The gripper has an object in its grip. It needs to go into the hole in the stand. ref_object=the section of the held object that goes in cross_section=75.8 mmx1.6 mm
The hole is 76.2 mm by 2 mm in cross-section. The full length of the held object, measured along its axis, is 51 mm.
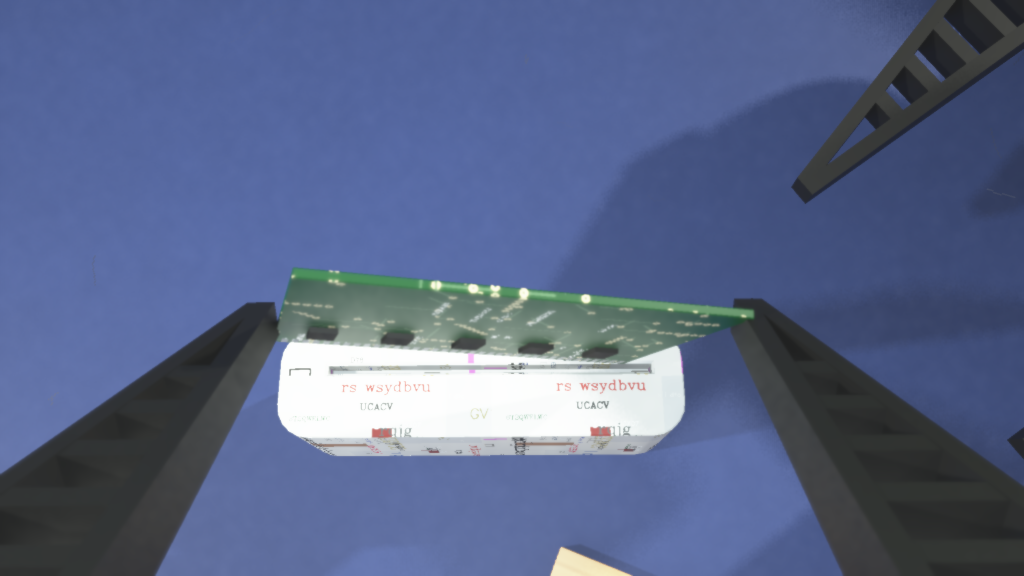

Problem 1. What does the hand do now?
Swing the object's top 19° left and 4° up in the image, pivoting on its leading end. Shift the object 5.5 mm right and 0.9 mm up in the image. Then guide it straight in.
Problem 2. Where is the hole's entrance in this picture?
(489, 368)
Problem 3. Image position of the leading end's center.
(459, 349)
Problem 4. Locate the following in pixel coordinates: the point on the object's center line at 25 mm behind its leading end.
(495, 327)
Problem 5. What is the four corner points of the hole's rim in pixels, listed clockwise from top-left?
(333, 365), (646, 362), (647, 371), (332, 373)
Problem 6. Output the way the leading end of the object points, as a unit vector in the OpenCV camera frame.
[-0.32, 0.23, 0.92]
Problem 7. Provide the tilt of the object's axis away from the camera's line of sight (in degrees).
18
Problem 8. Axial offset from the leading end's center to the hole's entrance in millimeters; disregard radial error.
Unclear from nearly end-on: roughly 9 to 29 mm. A side view would help.
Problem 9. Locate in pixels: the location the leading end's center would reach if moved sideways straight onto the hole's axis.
(485, 345)
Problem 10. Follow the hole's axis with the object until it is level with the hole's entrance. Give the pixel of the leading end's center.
(466, 371)
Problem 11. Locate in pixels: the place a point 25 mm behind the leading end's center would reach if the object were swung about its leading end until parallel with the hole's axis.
(449, 315)
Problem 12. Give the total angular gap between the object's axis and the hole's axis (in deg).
20
